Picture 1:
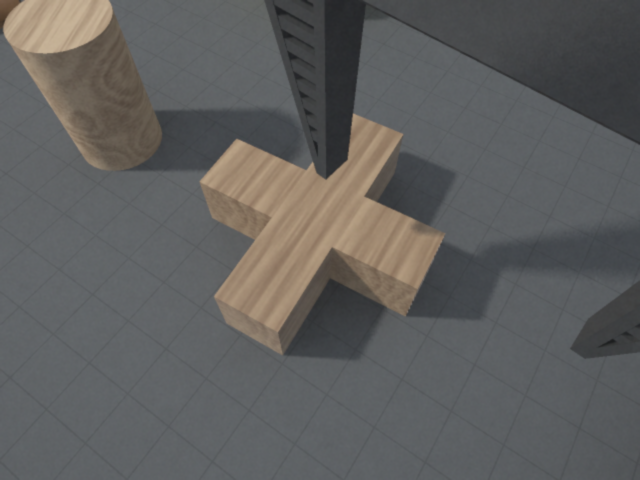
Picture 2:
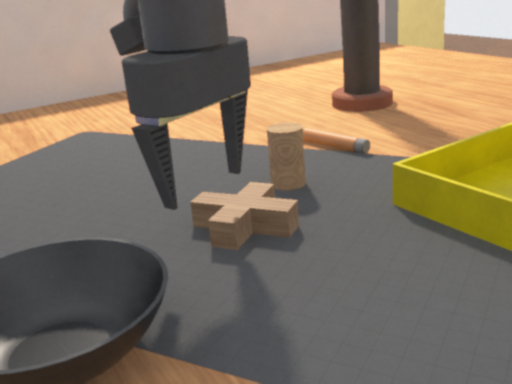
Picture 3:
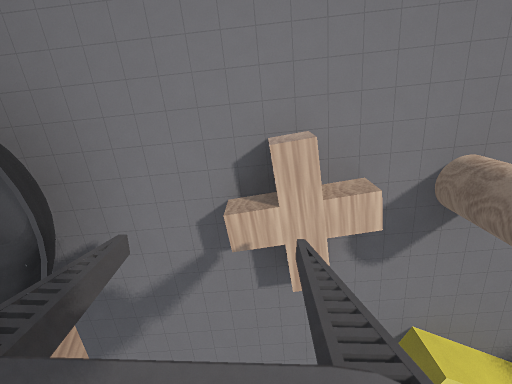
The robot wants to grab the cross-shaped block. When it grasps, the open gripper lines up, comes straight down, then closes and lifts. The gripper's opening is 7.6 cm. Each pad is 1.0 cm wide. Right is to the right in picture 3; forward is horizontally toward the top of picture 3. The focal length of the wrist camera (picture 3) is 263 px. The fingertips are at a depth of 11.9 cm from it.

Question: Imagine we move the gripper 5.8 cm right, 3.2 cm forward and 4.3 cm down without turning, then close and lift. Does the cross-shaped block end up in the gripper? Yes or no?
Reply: Yes

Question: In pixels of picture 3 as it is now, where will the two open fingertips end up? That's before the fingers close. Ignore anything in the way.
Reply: (257, 155) and (391, 158)
